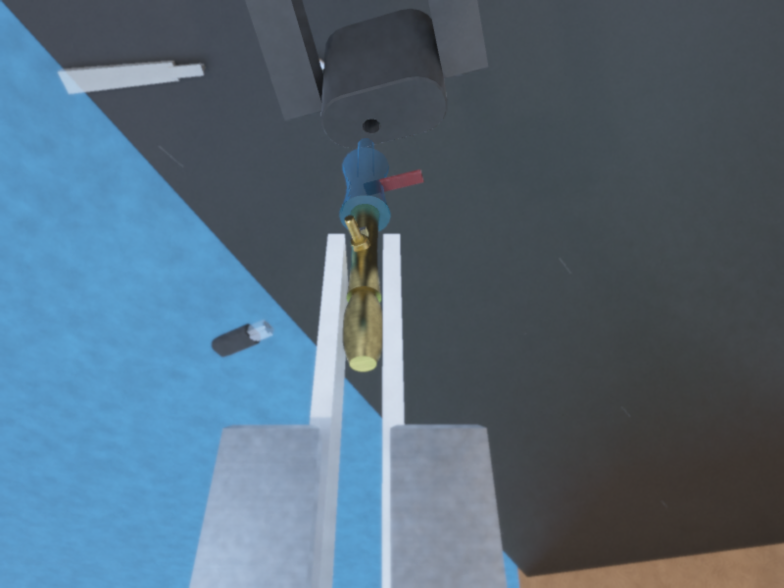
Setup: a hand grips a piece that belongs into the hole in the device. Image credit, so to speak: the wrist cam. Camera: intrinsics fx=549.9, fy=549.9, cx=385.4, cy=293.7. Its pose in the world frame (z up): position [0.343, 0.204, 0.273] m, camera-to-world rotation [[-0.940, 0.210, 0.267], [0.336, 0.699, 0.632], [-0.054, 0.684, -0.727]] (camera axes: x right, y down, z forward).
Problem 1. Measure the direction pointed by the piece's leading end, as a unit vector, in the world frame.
[0.04, -0.11, -0.99]

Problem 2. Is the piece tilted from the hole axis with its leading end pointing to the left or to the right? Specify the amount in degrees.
Right, 1°

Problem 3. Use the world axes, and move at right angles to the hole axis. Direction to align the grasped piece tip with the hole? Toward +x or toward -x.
-x

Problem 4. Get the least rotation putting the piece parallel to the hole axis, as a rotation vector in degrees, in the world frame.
[-8, 2, 0]

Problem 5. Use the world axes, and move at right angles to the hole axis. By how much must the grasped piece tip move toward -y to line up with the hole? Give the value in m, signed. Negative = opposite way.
-0.0005

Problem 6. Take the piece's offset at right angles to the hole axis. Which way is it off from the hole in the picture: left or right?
Left

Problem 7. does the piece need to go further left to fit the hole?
no

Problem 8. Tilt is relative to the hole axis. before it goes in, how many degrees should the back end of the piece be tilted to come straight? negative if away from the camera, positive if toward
-8°

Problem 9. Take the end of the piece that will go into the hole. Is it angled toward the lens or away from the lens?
Away from the lens

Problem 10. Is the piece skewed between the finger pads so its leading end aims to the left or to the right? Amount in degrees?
Left, 1°
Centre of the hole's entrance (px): (371,126)
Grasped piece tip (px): (365,144)
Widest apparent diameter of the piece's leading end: 16 px
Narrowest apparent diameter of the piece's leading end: 14 px
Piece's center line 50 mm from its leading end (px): (364,286)
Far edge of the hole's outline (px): (371,133)
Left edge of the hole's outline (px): (362,126)
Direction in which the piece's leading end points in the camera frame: [-0.02, -0.75, 0.66]
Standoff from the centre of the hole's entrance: 0.0071 m
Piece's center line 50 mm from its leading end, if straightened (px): (367,306)
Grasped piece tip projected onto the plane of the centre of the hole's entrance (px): (365,126)
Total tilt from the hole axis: 8°
